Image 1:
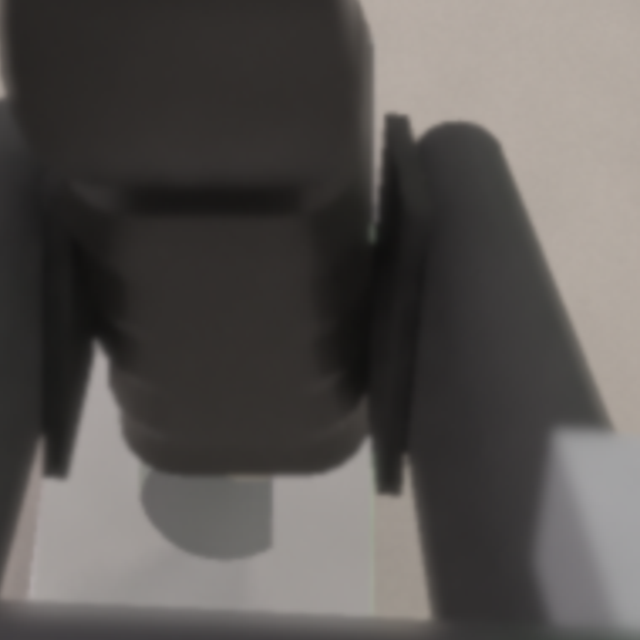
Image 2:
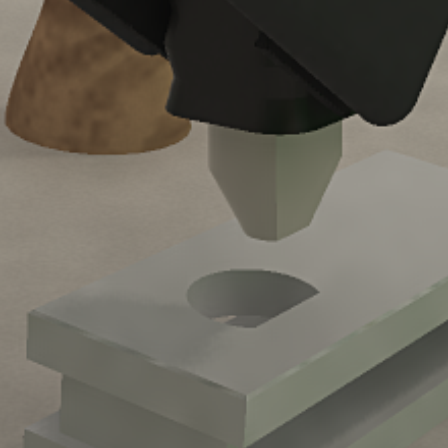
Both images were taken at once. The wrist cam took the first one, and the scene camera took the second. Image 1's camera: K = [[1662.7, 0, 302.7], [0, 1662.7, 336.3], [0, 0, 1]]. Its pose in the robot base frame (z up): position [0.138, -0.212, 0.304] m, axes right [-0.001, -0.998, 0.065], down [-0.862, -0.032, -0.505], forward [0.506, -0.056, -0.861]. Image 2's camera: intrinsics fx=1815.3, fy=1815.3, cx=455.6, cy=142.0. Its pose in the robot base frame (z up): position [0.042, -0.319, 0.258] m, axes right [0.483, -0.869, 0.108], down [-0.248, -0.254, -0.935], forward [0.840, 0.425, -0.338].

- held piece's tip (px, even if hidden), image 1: (258, 438)
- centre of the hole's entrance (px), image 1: (224, 479)
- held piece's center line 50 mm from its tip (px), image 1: (213, 58)
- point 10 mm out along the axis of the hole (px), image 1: (227, 429)
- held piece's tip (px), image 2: (277, 229)
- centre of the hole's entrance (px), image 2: (255, 298)
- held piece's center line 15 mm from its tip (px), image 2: (277, 102)
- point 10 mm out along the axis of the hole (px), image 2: (261, 218)
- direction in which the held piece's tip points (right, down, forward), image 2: [-0.03, 0.96, 0.29]
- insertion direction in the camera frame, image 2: [-0.11, 0.93, 0.34]
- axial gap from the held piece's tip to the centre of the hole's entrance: 9.6 mm
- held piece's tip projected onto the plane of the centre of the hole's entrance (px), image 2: (271, 306)
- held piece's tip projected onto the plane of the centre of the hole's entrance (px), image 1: (254, 486)
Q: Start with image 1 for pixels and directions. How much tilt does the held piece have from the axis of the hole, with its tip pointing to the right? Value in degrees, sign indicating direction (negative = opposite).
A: 6
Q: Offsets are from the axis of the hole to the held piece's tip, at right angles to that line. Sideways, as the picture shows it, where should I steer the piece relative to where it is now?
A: Further left
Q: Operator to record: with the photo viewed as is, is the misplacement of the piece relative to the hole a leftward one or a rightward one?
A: Rightward
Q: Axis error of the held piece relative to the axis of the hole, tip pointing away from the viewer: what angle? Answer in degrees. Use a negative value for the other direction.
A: 0
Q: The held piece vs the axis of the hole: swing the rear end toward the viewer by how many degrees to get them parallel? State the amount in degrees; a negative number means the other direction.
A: 0
